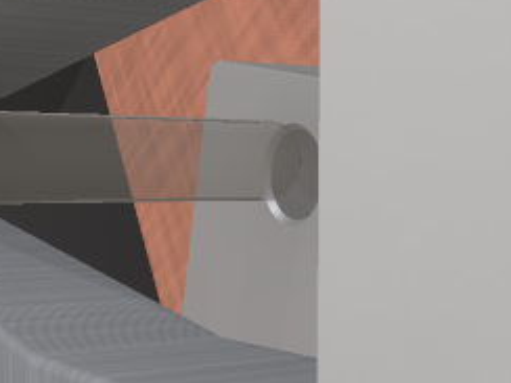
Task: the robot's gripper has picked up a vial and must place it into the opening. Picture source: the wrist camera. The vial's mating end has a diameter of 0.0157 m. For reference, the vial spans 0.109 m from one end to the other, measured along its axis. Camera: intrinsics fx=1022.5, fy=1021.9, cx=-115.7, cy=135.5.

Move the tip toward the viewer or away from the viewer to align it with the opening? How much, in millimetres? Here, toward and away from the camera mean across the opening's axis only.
Toward, 0.9 mm

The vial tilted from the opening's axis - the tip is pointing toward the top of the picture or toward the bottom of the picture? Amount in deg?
Up, 1.2 deg

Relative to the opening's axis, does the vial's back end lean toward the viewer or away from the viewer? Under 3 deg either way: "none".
Toward

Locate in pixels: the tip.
[271, 160]

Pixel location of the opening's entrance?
[291, 174]

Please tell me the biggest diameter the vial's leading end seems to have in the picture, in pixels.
72 px

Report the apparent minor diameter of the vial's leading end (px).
56 px

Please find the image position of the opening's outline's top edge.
[292, 129]

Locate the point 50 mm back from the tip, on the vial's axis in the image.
[62, 158]

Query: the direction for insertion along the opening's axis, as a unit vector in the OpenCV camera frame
[0.98, 0.04, 0.20]

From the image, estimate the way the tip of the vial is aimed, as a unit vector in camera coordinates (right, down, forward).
[0.90, 0.02, 0.44]

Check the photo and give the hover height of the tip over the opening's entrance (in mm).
3.8 mm

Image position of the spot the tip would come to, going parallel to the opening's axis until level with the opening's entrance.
[288, 160]

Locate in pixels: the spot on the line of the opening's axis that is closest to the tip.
[273, 173]

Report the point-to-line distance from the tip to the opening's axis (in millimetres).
2.8 mm
